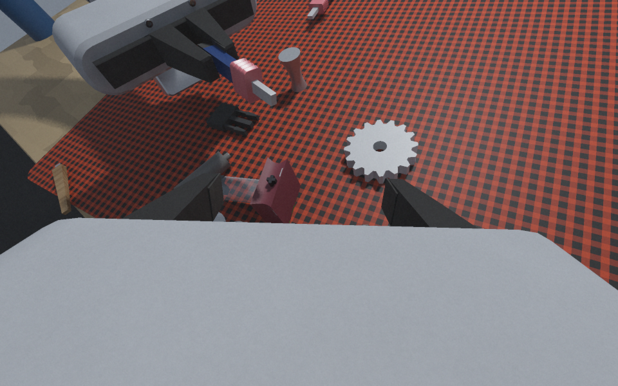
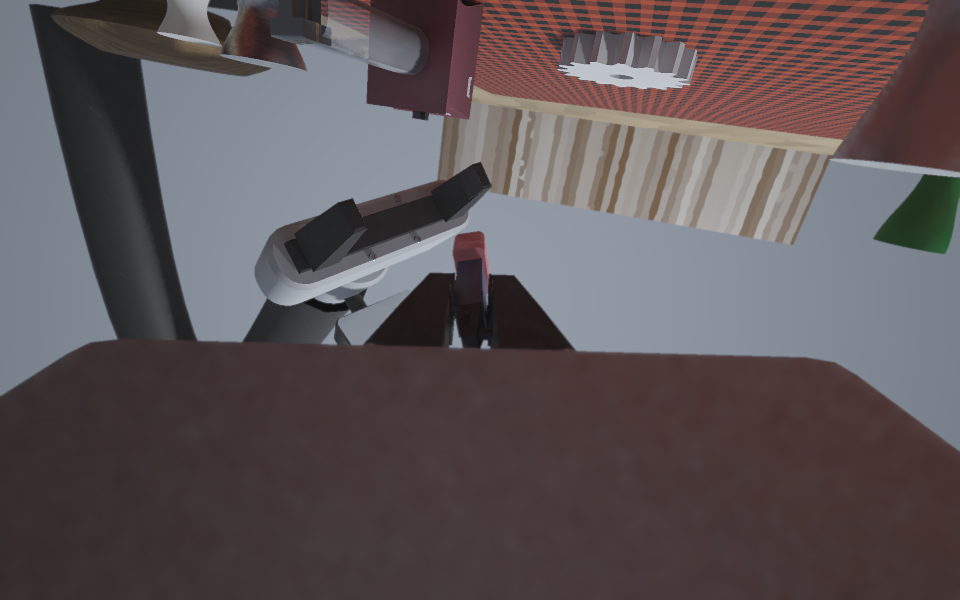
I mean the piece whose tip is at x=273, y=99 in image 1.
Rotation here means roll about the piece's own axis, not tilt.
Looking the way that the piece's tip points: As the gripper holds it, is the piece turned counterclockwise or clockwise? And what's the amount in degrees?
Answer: counterclockwise, 10.4°
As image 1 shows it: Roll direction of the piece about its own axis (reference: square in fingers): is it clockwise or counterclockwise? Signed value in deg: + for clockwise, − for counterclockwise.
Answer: 10.4
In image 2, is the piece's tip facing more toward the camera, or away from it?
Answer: away
